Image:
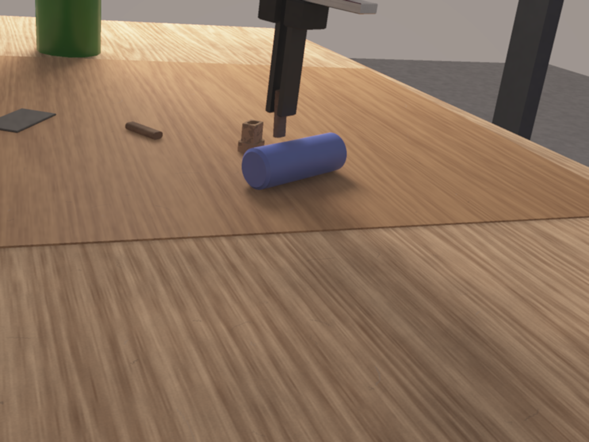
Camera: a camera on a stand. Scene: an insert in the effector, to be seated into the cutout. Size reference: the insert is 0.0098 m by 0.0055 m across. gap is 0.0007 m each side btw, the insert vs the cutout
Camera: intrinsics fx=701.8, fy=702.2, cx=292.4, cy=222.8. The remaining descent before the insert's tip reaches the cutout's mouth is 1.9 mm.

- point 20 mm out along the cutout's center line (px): x=255, y=94
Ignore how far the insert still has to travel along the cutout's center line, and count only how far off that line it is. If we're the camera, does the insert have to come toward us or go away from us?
away from us
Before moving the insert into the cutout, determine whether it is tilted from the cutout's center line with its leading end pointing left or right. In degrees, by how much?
right, 2 degrees
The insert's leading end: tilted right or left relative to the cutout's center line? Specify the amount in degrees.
right, 2 degrees
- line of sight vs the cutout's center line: 75 degrees
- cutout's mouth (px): x=253, y=122
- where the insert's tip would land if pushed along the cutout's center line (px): x=279, y=139
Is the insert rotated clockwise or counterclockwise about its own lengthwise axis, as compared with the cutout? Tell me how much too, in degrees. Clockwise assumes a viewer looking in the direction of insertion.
Hard to tell from this view: somewhere between 29 degrees clockwise and 3 degrees counterclockwise. I'd look again from closer, or from another side.
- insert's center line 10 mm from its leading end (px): x=280, y=121
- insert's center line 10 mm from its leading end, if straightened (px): x=280, y=121
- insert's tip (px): x=279, y=136
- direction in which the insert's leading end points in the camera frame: [-0.06, 0.92, 0.38]
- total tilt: 3 degrees
